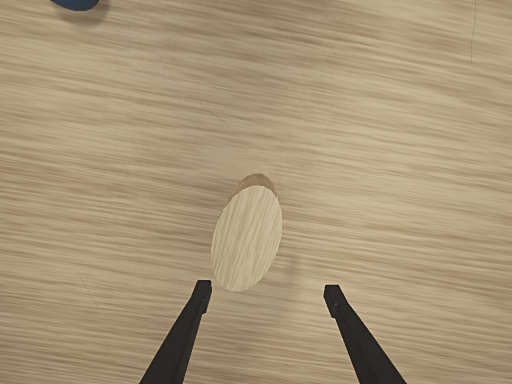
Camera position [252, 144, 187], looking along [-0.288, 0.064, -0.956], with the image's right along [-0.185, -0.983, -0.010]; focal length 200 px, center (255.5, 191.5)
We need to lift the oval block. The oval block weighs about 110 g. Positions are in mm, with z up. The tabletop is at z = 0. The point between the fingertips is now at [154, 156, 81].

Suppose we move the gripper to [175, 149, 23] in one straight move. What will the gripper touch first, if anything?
The oval block
